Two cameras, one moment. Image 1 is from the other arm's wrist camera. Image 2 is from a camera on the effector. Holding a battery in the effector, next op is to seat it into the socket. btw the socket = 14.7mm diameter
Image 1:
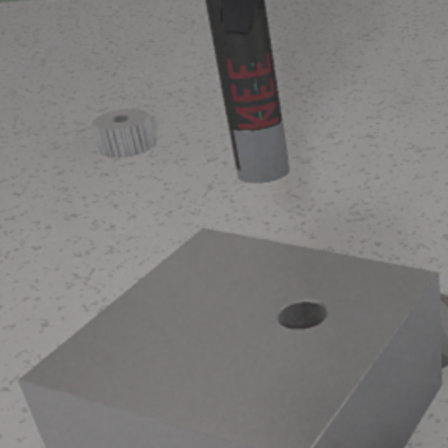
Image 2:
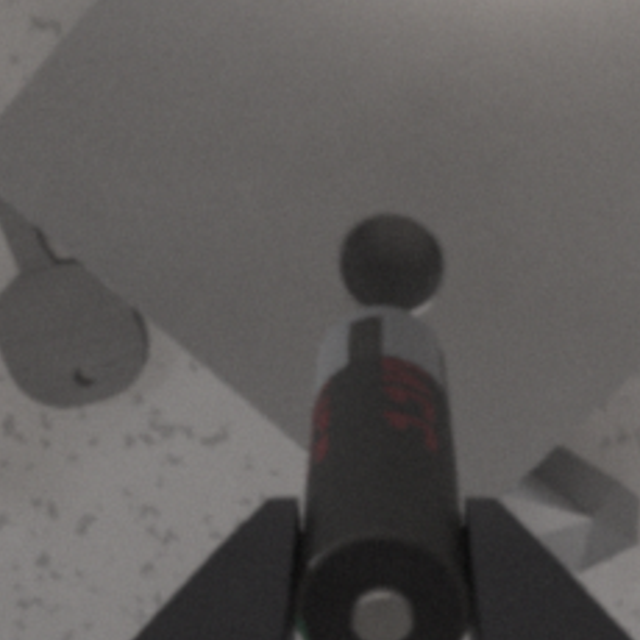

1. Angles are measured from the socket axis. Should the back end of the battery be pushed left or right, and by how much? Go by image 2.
Left, 5.4°
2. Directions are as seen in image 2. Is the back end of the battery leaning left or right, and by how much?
Right, 5.4°
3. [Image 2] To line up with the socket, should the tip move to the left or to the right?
Left
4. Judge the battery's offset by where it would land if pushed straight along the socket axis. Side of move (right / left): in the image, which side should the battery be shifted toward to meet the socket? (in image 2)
Left
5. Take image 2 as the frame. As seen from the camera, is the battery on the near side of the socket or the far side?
near
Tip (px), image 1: [264, 174]
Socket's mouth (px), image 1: [302, 313]
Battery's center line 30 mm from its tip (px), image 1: [245, 60]
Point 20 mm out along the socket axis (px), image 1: [293, 256]
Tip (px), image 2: [381, 364]
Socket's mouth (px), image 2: [390, 267]
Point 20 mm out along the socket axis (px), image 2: [376, 318]
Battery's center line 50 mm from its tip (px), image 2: [382, 612]
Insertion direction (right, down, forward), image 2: [0.12, -0.29, 0.95]
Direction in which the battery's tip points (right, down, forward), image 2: [0.02, -0.30, 0.95]
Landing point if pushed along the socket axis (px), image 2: [411, 237]
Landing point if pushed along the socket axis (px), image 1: [285, 311]
